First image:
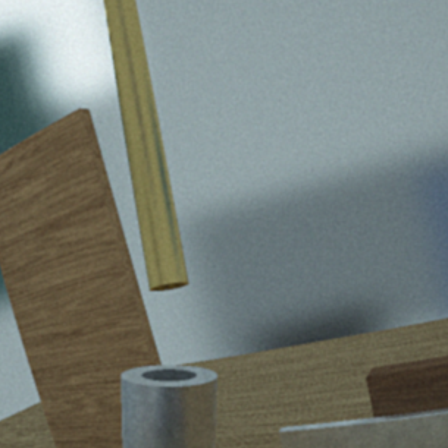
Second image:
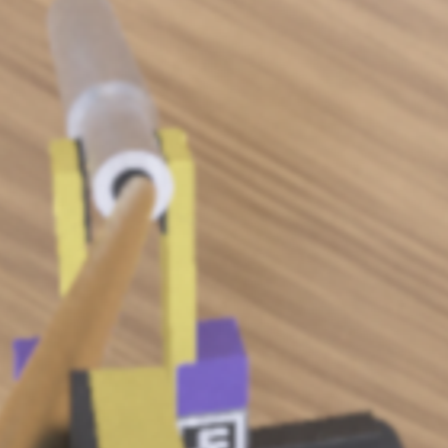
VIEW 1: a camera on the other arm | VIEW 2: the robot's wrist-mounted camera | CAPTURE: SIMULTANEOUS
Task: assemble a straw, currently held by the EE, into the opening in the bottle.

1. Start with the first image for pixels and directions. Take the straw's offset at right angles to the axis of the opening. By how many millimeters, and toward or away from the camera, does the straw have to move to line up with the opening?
4 mm toward the camera.
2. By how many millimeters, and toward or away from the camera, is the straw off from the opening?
4 mm away from the camera.
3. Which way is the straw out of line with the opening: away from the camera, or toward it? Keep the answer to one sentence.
It is out of line away from the camera.
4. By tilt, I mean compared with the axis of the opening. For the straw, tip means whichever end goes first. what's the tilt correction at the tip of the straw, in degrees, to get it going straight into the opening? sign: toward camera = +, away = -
-13.5°
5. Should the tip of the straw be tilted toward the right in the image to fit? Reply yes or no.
no
